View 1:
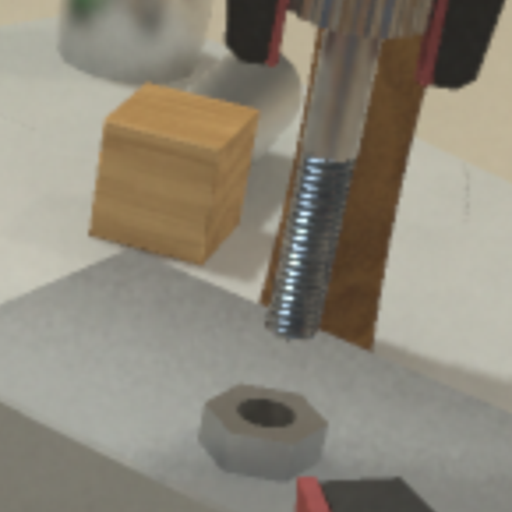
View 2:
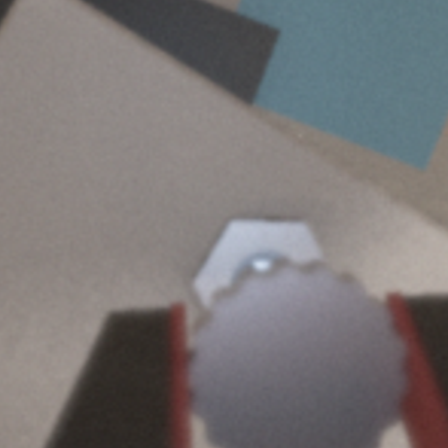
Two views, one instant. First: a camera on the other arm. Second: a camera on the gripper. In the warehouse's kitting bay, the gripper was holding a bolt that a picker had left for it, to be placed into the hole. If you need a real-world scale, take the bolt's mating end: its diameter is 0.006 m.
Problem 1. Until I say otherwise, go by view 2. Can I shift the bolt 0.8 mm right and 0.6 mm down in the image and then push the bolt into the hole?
Yes. It's already straight, so go ahead.
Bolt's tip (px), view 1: x=291, y=329
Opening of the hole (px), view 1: x=266, y=413
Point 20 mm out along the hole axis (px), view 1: x=300, y=248
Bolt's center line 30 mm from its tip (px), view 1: x=348, y=58
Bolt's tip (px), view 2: x=263, y=294
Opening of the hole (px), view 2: x=265, y=285
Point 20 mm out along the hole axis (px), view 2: x=279, y=316
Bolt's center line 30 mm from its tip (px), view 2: x=287, y=352
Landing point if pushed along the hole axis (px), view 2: x=257, y=278
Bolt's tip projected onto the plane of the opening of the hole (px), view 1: x=273, y=416
